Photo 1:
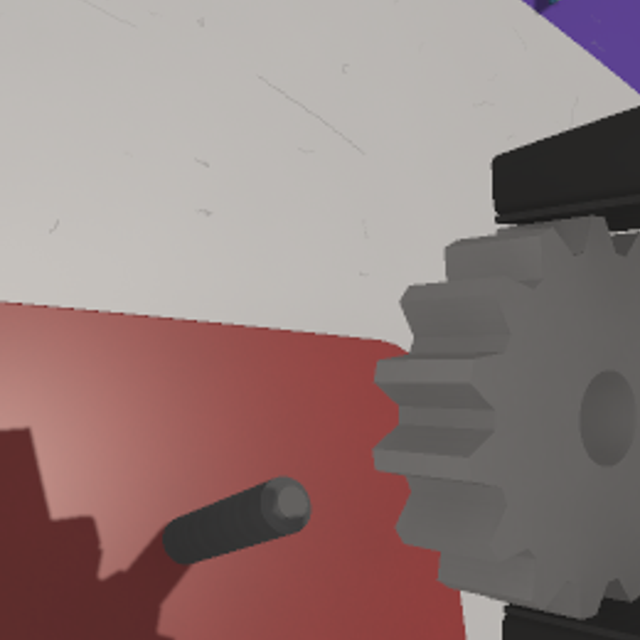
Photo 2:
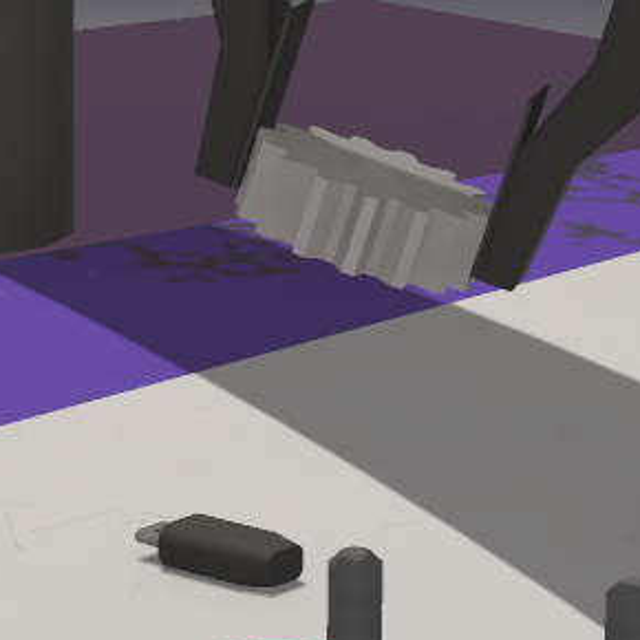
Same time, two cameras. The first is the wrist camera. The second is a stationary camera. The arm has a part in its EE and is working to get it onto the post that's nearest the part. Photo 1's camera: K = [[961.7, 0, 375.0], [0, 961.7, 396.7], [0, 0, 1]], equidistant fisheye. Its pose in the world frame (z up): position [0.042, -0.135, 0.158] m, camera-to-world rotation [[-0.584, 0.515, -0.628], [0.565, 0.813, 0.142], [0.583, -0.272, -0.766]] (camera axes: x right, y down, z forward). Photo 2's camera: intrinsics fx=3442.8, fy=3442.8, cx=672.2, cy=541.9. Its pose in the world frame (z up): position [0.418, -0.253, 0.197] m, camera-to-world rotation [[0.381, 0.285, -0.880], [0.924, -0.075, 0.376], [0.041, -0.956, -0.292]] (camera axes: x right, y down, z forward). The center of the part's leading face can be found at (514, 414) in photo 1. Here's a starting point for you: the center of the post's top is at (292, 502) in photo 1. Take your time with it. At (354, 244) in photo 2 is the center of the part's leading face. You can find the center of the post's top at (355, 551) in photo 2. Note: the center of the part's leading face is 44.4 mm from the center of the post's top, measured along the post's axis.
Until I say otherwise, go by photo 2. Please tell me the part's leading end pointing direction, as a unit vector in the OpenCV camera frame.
[-0.33, 0.90, 0.28]

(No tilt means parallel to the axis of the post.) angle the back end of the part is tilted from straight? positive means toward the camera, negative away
+2.1°

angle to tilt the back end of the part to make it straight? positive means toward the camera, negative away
-2.1°

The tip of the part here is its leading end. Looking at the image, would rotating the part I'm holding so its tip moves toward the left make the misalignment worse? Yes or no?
Yes

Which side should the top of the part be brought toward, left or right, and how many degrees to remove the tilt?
Left, 16.9°

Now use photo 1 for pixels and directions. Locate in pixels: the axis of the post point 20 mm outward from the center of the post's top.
(384, 469)

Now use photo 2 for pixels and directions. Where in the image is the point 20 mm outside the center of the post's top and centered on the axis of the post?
(357, 412)

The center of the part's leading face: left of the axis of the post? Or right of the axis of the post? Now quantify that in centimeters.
Left, 0.1 cm

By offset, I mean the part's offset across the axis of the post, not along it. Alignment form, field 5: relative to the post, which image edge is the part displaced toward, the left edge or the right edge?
Left edge

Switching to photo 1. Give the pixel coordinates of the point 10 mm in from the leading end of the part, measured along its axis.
(602, 418)

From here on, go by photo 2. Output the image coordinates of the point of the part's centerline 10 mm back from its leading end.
(377, 175)

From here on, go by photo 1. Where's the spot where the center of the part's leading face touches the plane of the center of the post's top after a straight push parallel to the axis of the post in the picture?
(270, 504)

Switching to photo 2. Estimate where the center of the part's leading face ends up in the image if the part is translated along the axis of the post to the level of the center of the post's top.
(349, 558)

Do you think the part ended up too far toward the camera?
Yes

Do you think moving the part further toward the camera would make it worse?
Yes
